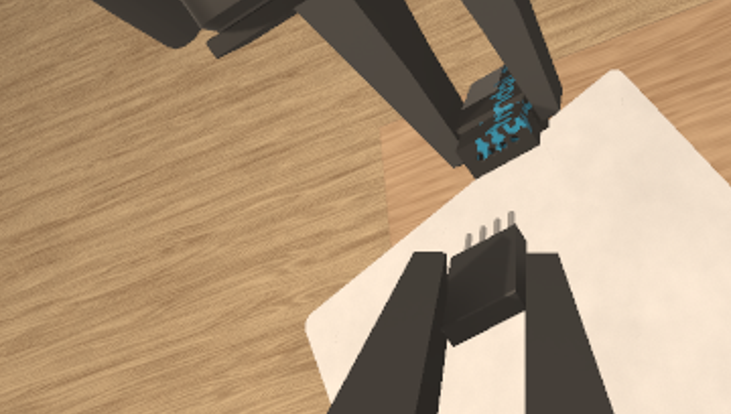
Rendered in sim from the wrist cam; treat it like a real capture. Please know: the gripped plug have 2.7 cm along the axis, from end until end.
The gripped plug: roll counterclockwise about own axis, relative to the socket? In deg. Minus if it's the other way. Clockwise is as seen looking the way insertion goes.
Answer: -2.7
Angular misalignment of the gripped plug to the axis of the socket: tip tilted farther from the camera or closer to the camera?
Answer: Farther
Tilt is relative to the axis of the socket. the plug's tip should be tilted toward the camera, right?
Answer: yes
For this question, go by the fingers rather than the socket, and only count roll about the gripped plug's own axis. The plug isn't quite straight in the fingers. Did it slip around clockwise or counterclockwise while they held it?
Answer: It slipped around counterclockwise, 30.0 degrees.
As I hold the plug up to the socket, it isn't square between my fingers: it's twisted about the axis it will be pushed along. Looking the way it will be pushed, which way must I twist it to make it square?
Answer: Clockwise
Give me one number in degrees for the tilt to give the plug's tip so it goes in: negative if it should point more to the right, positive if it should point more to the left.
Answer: -3.9°
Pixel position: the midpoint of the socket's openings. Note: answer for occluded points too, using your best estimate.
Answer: (497, 148)
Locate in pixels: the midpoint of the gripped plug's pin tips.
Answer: (490, 224)
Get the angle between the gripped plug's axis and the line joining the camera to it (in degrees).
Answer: 33.3°
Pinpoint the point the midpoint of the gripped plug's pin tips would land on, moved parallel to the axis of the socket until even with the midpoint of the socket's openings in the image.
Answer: (502, 155)
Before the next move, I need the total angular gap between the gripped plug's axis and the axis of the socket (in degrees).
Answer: 5.5°
